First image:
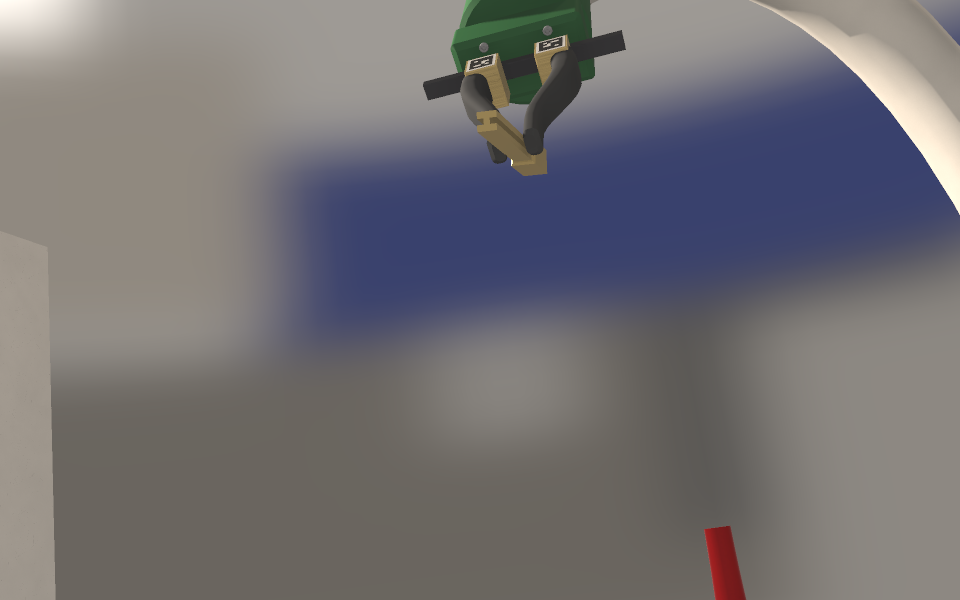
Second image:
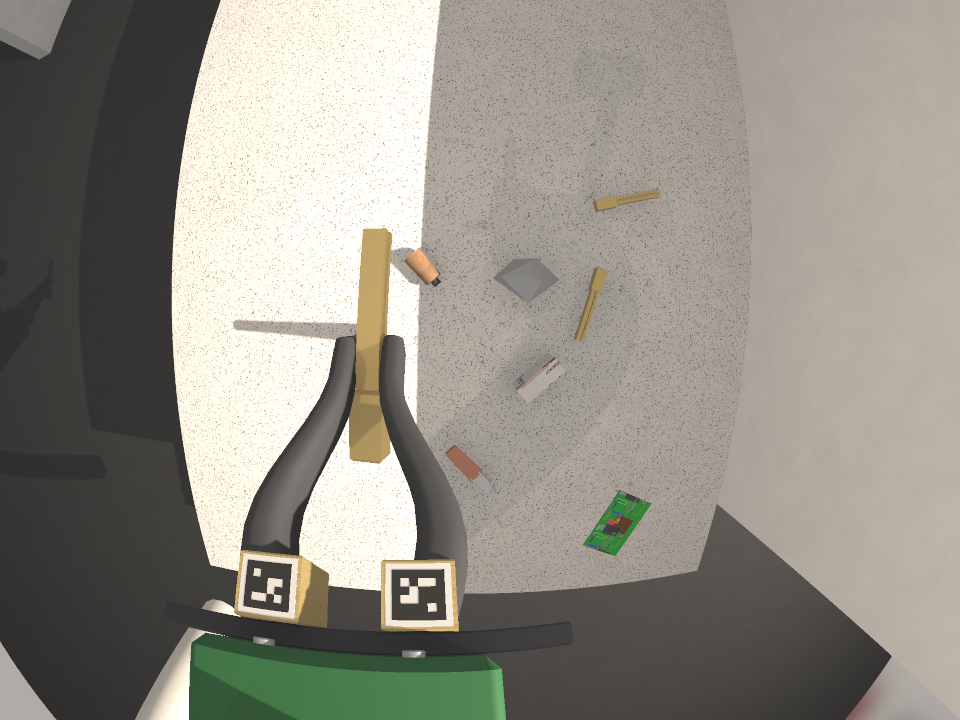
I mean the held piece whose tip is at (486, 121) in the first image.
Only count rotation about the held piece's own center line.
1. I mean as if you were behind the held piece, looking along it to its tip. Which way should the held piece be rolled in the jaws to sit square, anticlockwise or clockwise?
Clockwise

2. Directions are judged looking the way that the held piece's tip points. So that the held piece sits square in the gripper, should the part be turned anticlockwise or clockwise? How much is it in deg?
Clockwise, 8 degrees

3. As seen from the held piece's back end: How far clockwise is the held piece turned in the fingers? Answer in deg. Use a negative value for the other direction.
-8
